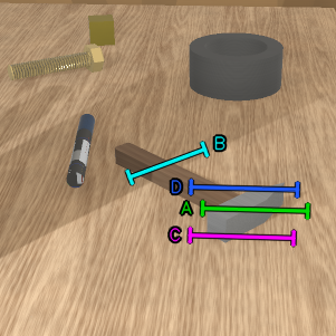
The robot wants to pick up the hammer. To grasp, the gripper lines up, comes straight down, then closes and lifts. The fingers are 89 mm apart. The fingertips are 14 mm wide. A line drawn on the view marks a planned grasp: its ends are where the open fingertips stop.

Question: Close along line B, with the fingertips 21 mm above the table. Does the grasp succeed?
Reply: No.
